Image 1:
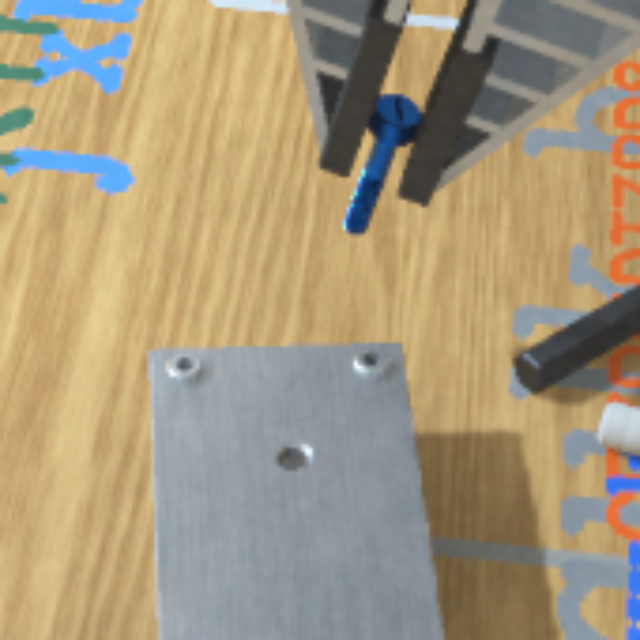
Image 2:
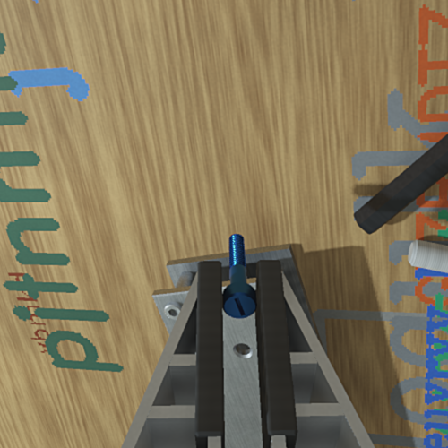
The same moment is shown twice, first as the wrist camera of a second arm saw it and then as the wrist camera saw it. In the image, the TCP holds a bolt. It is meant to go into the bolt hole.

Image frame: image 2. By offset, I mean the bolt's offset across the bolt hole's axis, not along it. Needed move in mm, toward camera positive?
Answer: -43.4 mm

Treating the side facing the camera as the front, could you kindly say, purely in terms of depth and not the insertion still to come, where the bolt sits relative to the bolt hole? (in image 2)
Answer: In front of it

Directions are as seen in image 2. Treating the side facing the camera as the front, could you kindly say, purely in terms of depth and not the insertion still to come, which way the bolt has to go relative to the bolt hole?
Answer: Toward the back

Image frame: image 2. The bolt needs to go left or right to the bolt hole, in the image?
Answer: Right

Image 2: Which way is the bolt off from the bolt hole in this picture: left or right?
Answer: left

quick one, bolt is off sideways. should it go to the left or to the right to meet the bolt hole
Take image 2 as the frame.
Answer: to the right

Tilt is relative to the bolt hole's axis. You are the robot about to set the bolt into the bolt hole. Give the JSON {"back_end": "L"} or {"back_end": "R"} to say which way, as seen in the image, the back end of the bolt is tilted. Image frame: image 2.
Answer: {"back_end": "R"}

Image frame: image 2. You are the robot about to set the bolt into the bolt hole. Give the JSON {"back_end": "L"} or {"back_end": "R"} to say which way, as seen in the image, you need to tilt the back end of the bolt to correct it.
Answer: {"back_end": "L"}
